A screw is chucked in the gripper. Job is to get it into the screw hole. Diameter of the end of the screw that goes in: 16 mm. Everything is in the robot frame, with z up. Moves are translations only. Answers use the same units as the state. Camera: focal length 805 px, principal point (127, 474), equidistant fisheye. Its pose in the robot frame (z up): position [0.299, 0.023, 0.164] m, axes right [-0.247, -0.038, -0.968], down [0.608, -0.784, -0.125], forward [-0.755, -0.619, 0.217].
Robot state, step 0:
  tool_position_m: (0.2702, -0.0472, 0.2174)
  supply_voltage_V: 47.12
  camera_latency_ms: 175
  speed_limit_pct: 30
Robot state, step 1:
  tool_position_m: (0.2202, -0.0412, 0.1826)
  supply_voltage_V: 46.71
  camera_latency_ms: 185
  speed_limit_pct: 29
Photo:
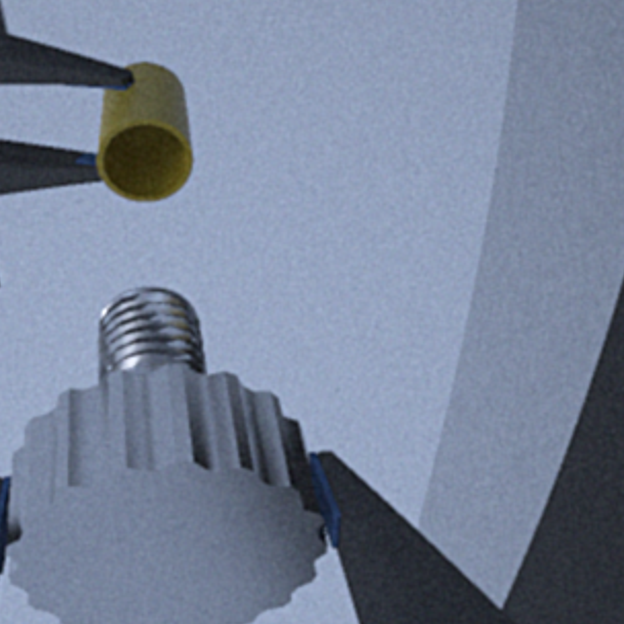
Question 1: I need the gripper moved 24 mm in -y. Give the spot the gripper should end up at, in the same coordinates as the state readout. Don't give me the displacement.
(0.2202, -0.0652, 0.1826)
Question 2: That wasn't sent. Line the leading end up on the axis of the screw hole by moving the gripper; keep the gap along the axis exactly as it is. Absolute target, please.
(0.2208, -0.0384, 0.1826)
